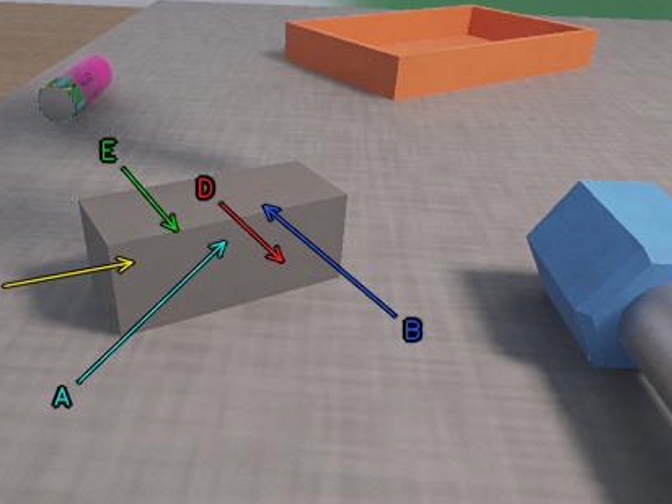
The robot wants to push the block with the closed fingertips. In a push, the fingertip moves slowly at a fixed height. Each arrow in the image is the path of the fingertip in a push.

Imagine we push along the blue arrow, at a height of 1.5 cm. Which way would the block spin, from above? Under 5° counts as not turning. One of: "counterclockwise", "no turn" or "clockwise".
counterclockwise
